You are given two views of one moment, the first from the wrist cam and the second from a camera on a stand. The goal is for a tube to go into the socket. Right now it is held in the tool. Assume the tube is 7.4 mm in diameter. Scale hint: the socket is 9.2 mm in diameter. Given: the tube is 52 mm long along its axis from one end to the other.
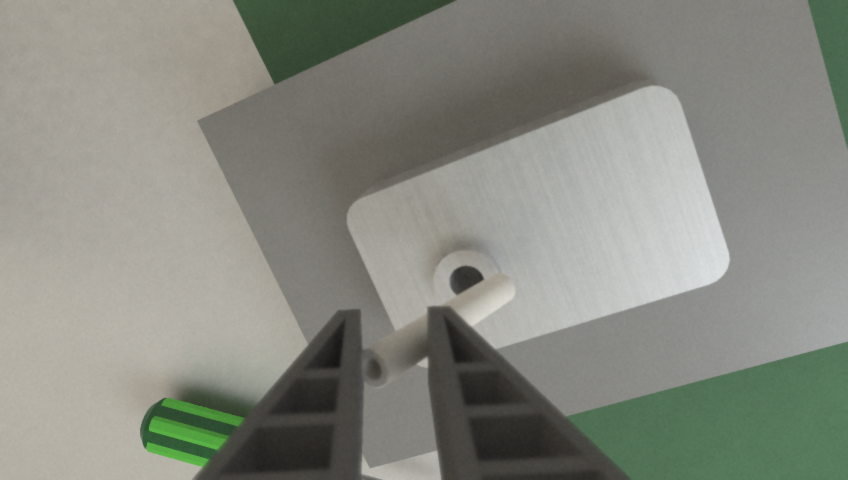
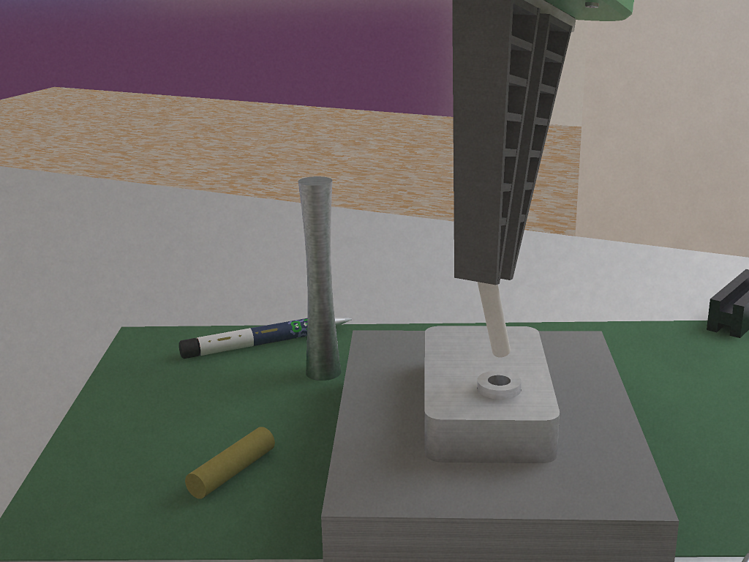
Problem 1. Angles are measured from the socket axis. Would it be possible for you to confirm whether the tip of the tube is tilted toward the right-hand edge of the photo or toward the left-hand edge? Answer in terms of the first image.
It is tilted toward the right-hand edge.
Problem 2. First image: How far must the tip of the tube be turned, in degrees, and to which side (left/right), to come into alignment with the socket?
23 degrees, left
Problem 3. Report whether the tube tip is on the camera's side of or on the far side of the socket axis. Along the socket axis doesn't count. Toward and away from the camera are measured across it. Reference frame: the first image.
Camera's side
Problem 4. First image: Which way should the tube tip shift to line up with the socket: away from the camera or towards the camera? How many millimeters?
Away, 4 mm
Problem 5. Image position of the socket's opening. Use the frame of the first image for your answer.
[466, 282]
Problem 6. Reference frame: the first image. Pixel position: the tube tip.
[501, 287]
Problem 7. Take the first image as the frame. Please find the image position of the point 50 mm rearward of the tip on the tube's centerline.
[377, 365]
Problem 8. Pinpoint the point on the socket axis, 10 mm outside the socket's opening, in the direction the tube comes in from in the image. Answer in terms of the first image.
[462, 297]
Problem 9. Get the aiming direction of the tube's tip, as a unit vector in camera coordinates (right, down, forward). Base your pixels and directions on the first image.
[0.54, -0.22, 0.81]
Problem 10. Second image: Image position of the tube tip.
[501, 350]
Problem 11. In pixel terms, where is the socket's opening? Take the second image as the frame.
[499, 380]
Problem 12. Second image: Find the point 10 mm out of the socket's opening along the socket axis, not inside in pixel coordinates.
[499, 357]
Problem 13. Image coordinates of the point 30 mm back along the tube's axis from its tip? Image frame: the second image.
[490, 297]
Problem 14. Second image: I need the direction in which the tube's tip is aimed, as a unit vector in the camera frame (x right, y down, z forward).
[0.22, 0.73, 0.64]
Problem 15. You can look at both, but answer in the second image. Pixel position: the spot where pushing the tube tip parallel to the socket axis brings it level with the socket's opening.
[500, 369]
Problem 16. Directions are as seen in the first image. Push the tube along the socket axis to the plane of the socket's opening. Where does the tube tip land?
[503, 275]
